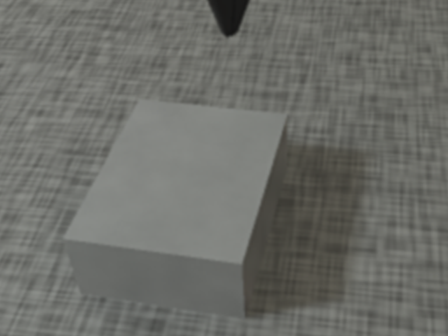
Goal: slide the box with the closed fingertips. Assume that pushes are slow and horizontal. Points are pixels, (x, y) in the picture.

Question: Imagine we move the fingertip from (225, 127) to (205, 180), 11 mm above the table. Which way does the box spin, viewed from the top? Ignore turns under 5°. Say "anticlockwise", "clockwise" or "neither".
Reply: neither
